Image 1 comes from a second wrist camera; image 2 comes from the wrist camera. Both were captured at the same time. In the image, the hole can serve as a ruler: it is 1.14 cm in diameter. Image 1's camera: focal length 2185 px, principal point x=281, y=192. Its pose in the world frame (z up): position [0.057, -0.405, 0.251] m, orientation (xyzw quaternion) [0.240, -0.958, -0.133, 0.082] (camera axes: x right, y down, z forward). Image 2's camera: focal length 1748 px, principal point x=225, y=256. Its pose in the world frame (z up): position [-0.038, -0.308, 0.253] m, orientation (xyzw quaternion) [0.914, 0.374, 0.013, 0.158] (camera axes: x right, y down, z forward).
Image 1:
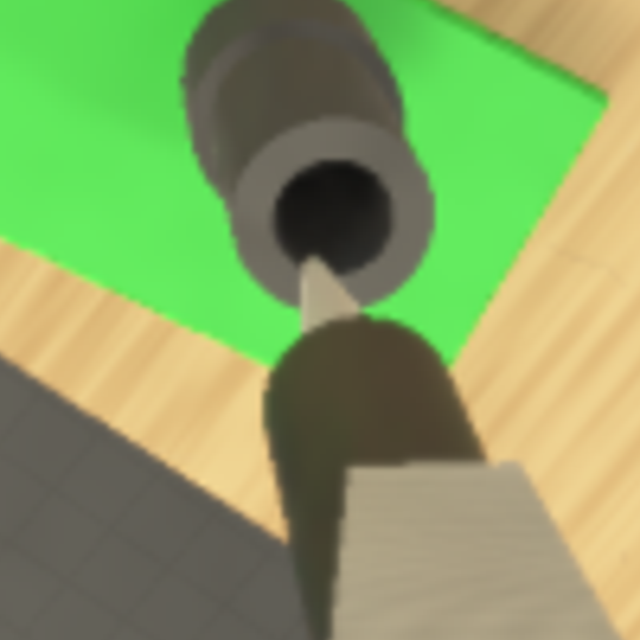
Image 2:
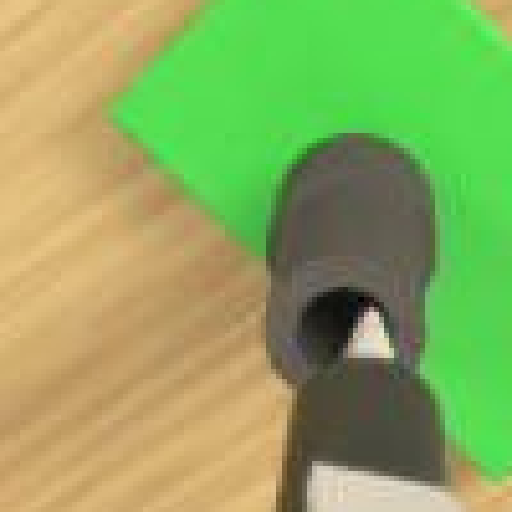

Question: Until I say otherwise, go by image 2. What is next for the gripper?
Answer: Shift the held part 3 mm left and 3 mm to the far side. Then guide it straight in.
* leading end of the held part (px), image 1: x=313, y=268
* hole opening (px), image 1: x=333, y=218
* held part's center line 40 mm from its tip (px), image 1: x=371, y=447
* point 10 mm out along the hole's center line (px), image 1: x=346, y=253
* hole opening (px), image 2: x=344, y=333
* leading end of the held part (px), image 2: x=371, y=318
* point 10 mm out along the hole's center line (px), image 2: x=341, y=364
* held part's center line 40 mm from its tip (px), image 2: x=364, y=460
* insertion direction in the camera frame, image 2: [0.09, -0.30, 0.95]
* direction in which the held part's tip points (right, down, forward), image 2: [0.09, -0.30, 0.95]
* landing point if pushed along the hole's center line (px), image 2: x=371, y=309
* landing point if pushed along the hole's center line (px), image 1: x=309, y=257

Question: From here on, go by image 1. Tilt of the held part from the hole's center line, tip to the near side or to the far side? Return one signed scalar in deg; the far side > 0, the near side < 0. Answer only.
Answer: -0.2
